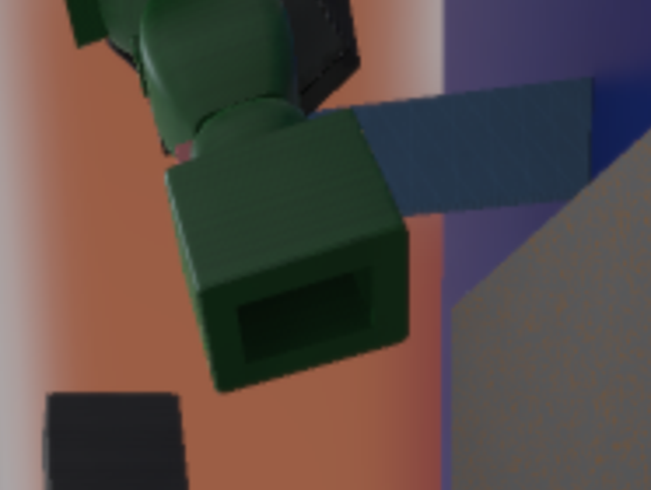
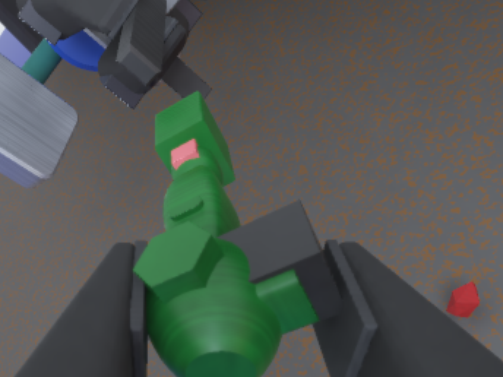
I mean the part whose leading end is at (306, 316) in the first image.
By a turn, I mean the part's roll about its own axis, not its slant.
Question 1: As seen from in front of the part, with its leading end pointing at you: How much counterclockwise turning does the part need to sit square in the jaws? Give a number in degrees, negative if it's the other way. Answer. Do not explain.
30
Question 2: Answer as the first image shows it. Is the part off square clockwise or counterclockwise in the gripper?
Clockwise
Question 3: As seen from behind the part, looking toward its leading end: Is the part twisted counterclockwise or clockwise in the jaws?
Counterclockwise
